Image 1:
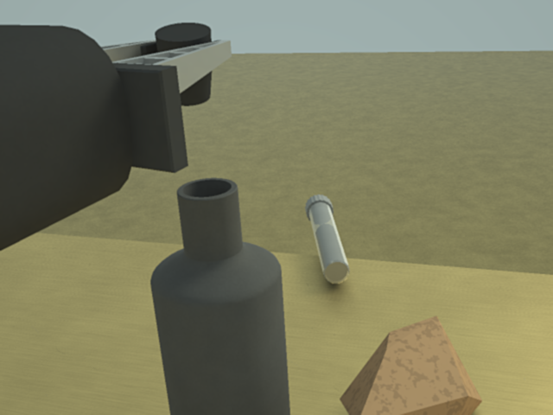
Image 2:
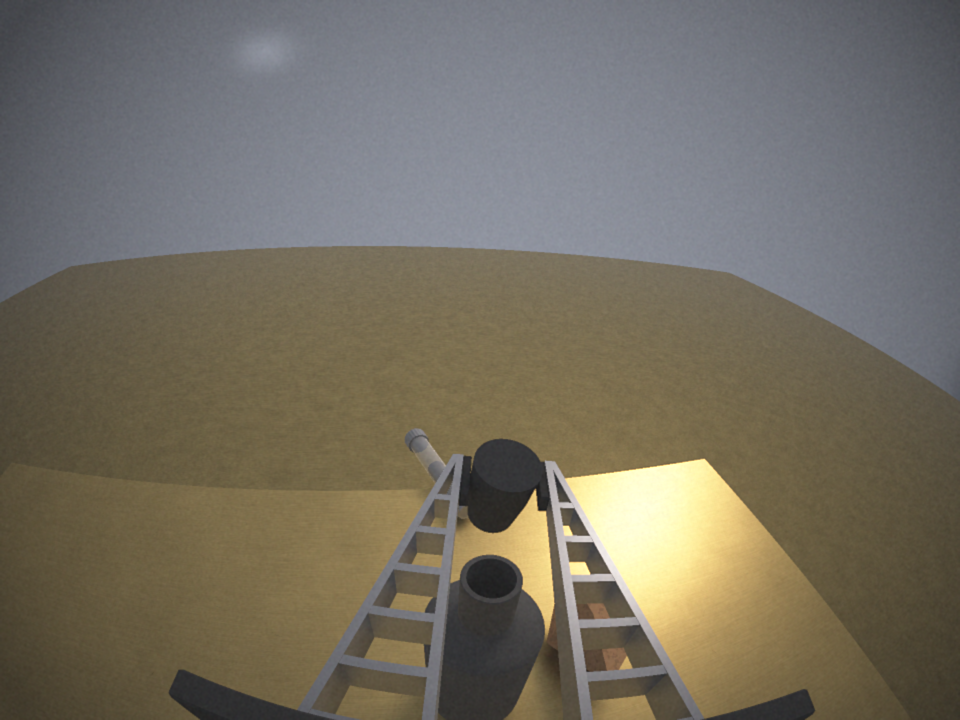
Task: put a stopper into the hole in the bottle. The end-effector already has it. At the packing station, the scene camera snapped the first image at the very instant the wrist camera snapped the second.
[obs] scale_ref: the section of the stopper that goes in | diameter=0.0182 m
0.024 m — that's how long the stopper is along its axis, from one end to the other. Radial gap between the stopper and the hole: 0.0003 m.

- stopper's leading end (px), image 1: (190, 97)
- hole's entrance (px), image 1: (207, 188)
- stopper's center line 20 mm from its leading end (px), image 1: (184, 44)
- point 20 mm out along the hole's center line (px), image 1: (201, 137)
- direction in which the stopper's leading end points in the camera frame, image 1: [0.03, 0.83, 0.56]
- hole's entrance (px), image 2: (491, 577)
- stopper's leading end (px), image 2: (490, 513)
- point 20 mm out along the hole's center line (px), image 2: (496, 544)
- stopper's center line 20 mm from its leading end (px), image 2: (505, 474)
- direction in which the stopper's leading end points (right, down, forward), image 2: [-0.21, 0.80, 0.56]
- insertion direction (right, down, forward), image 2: [-0.09, 0.90, 0.43]
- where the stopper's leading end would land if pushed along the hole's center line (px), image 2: (482, 576)
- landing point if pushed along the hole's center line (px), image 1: (200, 186)

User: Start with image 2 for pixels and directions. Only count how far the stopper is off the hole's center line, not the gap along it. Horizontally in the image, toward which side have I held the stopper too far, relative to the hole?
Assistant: The left.

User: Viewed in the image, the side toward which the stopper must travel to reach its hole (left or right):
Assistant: Right

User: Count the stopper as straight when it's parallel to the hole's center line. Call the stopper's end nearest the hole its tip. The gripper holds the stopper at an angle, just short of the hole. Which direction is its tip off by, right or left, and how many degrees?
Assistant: Left, 8 degrees

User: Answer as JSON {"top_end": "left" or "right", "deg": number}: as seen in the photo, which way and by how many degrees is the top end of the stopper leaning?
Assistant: {"top_end": "right", "deg": 8}

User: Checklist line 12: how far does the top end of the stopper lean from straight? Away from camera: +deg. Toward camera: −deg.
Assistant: -9°

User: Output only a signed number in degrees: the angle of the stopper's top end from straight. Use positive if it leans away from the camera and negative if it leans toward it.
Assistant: -9

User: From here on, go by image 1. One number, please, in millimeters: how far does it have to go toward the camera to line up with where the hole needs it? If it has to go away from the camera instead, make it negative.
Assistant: +2.3 mm

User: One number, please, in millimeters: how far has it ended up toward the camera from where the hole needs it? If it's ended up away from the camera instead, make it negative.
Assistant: -2.3 mm
